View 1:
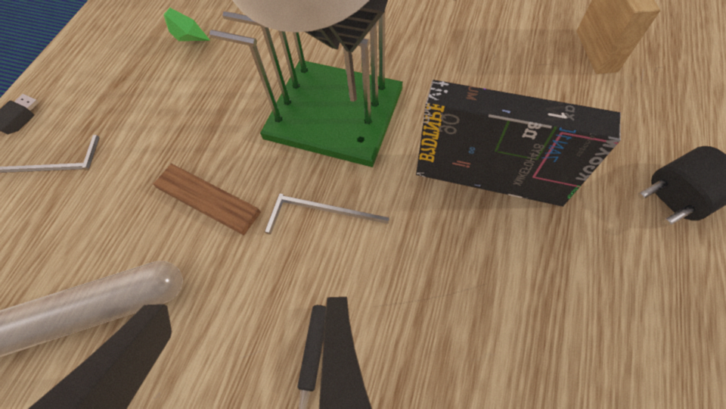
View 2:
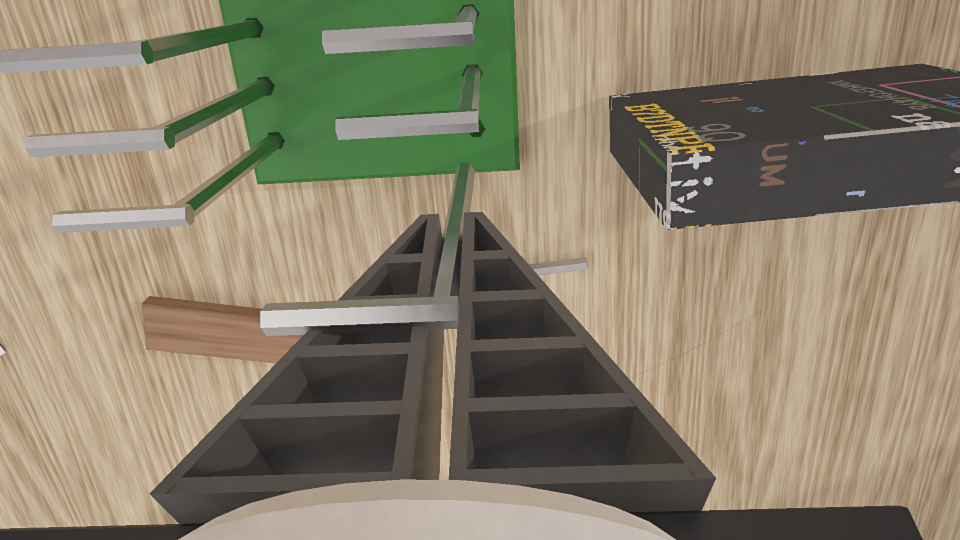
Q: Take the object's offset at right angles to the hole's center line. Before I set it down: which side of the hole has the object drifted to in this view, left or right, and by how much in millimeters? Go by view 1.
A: Left, 2.3 millimeters
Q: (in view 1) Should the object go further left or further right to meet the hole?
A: right
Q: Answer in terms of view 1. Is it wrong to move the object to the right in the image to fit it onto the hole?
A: No
